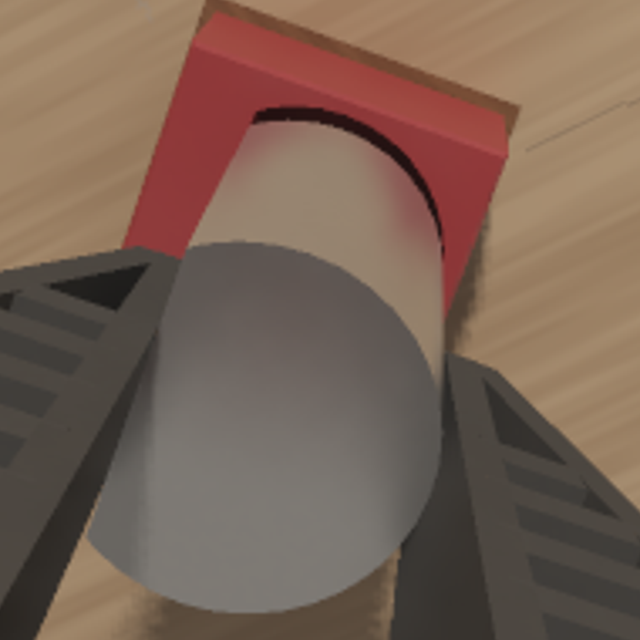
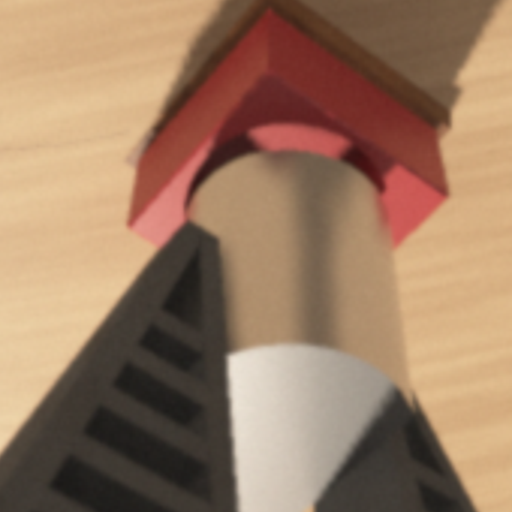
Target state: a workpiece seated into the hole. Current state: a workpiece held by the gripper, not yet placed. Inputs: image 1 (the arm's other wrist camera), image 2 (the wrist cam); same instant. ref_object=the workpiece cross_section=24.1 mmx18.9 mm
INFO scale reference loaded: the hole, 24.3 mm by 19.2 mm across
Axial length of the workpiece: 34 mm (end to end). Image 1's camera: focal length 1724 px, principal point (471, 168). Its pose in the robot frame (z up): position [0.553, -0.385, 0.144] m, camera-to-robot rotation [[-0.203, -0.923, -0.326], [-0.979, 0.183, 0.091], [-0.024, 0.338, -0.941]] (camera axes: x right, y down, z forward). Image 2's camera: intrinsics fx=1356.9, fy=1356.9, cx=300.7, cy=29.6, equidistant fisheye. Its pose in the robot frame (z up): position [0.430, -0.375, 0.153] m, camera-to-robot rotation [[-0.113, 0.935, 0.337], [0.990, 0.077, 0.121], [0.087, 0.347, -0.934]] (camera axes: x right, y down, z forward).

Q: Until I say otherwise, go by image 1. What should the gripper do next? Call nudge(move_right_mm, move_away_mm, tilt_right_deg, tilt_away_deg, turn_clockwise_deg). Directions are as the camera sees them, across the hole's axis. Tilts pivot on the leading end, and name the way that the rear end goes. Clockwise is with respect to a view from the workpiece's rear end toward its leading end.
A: nudge(0.0, 0.0, 0, 0, 0)
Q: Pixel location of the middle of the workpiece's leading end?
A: (291, 268)
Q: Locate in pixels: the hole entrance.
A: (297, 250)
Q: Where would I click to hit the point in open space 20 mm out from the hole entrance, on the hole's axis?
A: (273, 328)
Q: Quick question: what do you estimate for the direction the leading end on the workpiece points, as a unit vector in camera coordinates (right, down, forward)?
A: [-0.02, -0.24, 0.97]
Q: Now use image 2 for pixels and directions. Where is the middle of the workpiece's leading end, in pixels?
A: (287, 239)
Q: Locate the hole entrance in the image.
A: (287, 214)
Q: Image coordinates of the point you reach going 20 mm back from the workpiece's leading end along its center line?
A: (288, 349)
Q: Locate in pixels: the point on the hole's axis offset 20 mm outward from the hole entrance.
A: (288, 318)
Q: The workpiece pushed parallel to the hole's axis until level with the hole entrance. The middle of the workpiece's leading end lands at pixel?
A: (287, 214)
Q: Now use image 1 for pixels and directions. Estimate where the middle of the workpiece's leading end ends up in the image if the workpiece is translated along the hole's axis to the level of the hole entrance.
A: (297, 249)
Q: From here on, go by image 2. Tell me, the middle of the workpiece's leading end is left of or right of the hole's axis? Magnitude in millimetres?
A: 0.0 mm
